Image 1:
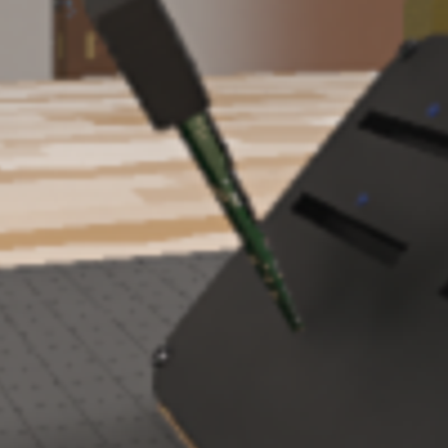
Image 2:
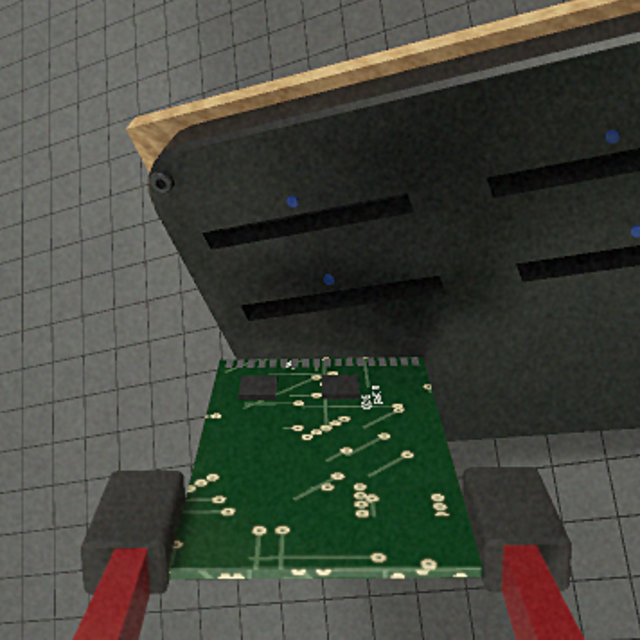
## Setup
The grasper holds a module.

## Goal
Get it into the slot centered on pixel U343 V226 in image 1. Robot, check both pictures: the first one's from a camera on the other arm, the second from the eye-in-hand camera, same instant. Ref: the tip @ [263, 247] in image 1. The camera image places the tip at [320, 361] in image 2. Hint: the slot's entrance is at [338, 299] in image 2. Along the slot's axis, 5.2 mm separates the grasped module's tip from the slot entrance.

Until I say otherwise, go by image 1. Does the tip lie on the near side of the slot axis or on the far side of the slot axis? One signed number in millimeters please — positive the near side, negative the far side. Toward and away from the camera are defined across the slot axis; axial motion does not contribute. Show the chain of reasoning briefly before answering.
Image 1: tip at [263, 247], slot at [343, 226]
Image 2: tip at [320, 361], slot at [338, 299]
Let g be the gap along the axis, d the offset away from image 1's camera, and s the offset downward in image 1
s ≈ 10.1 mm
In image 1 it looks 6.9 mm out along the axis: 0.9 g + 0.43 d - 0.01 s = 6.9
In image 2 it looks 0.9 mm across the axis (right is positive): -0.84 d + 0.54 s = 0.9
Solving: g = 5.2 mm, d = 5.4 mm
=> -5.4
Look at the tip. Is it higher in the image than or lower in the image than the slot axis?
lower
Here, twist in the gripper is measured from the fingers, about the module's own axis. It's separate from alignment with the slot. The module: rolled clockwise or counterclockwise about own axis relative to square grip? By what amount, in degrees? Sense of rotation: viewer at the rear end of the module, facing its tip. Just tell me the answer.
0°
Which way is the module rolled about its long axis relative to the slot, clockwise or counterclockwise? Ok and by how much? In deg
clockwise, 18°
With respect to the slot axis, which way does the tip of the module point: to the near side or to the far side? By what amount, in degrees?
far side, 21°
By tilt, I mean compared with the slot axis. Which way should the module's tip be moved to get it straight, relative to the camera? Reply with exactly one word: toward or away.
toward
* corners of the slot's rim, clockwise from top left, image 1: [303, 191], [410, 245], [391, 268], [287, 210]
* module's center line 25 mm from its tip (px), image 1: [197, 130]
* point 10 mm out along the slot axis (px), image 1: [295, 185]
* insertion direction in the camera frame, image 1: [0.69, 0.60, 0.42]
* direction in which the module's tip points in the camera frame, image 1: [0.32, 0.66, 0.68]
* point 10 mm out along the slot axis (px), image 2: [325, 336]
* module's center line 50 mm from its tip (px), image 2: [323, 509]
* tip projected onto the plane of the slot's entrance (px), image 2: [327, 343]
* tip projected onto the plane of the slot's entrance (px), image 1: [287, 267]
